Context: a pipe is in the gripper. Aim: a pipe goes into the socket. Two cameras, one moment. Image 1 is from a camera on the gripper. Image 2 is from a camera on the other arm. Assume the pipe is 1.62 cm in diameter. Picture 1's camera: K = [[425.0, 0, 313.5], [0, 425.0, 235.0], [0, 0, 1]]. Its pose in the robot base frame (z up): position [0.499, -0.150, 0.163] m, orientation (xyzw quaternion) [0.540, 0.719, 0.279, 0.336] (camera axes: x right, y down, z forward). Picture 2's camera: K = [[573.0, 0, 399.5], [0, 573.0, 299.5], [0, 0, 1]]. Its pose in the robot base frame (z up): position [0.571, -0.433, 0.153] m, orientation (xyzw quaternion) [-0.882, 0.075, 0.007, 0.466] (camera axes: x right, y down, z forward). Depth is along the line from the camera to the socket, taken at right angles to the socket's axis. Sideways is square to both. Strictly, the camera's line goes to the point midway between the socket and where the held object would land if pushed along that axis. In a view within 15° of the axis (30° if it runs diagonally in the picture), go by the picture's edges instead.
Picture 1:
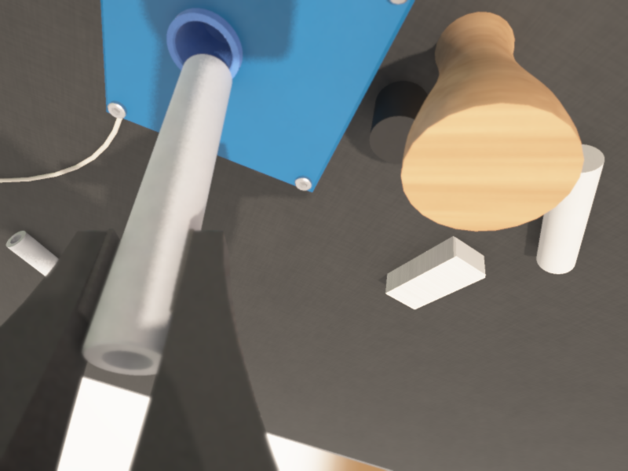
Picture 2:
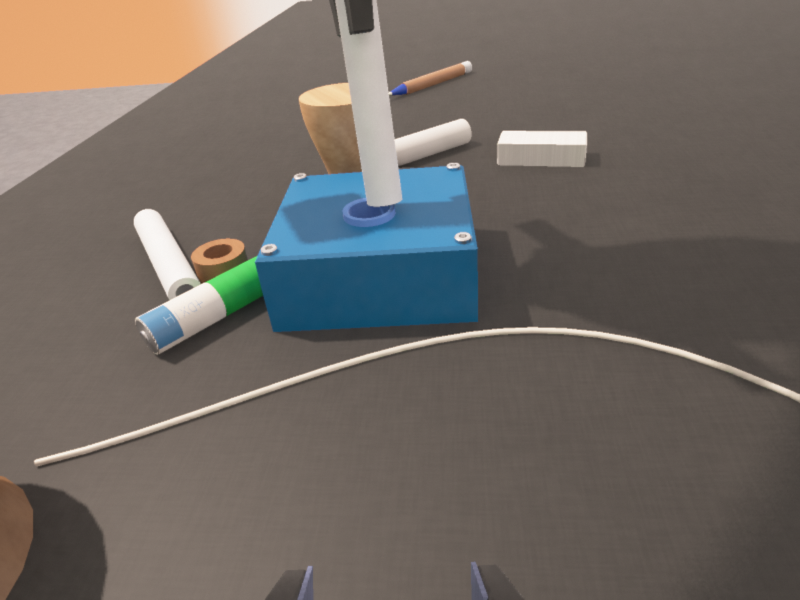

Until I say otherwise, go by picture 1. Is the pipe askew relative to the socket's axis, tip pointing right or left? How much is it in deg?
Left, 9°

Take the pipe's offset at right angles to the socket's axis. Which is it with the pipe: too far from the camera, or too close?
Too far from the camera, 6.0 mm.
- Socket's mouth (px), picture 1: (203, 51)
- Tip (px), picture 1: (207, 77)
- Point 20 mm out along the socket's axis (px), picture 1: (179, 86)
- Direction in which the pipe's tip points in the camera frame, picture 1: [0.00, -0.78, 0.62]
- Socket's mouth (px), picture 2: (368, 208)
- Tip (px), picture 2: (384, 201)
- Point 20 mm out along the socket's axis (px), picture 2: (363, 166)
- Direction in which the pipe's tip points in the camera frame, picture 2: [0.13, 0.90, 0.41]
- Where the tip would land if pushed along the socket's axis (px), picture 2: (385, 204)
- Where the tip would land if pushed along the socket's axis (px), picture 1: (208, 74)

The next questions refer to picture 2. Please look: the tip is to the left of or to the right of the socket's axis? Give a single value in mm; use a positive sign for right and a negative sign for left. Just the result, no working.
7.7

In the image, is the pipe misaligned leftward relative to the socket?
No

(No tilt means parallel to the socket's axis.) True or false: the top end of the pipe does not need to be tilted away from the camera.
True

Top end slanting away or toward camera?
away
